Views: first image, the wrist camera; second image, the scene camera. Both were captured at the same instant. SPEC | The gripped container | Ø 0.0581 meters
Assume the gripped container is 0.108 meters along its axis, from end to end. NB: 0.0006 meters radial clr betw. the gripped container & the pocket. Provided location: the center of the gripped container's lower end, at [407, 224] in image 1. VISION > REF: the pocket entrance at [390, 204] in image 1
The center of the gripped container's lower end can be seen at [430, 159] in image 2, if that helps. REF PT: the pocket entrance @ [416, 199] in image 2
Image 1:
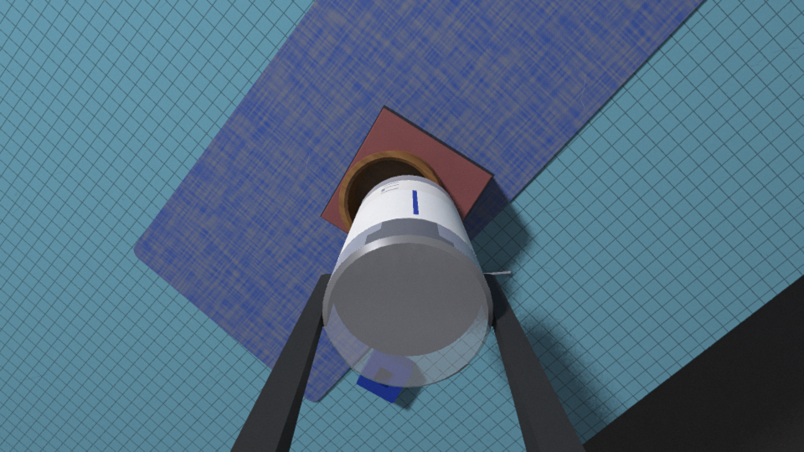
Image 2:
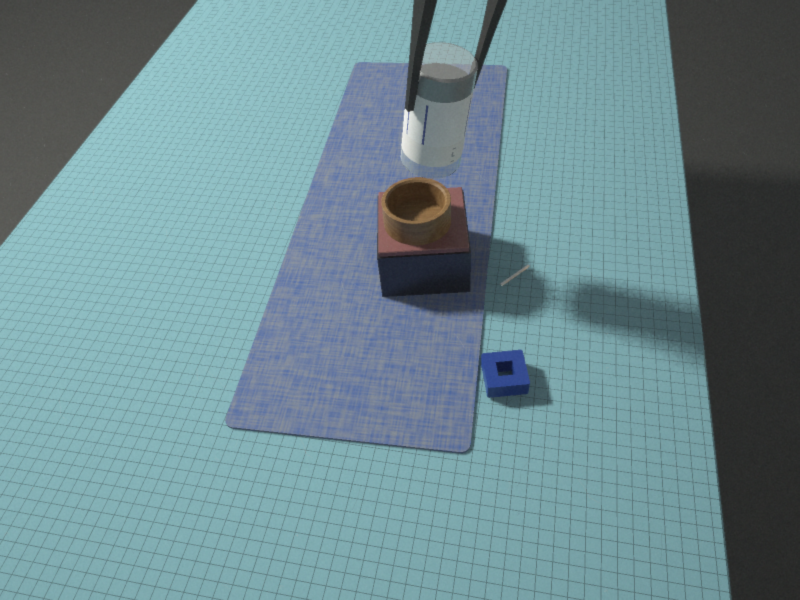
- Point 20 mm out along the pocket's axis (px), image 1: [386, 209]
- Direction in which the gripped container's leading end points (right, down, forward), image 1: [0.00, -0.31, 0.95]
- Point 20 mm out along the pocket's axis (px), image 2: [415, 184]
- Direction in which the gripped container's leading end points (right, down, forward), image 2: [-0.07, 0.61, 0.79]
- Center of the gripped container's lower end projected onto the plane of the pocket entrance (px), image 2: [431, 195]
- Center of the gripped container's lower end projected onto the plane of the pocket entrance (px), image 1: [414, 212]

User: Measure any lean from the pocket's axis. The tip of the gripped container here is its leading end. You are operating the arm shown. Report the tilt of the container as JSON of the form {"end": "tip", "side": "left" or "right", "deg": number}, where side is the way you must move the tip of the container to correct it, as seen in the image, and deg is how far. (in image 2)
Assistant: {"end": "tip", "side": "right", "deg": 8}

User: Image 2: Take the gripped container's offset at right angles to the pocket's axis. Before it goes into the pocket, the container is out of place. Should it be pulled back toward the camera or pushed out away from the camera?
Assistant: Pulled back

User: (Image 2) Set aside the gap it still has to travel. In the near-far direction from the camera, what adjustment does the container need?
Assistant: Move it nearer the camera.

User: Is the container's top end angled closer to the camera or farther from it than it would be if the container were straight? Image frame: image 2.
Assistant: It's angled closer to the camera.

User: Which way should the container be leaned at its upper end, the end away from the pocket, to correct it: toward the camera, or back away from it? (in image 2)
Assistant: Back away from it

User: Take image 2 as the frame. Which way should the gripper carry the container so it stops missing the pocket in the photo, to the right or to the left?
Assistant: It should carry it to the left.

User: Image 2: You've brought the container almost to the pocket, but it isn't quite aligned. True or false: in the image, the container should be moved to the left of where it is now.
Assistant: True
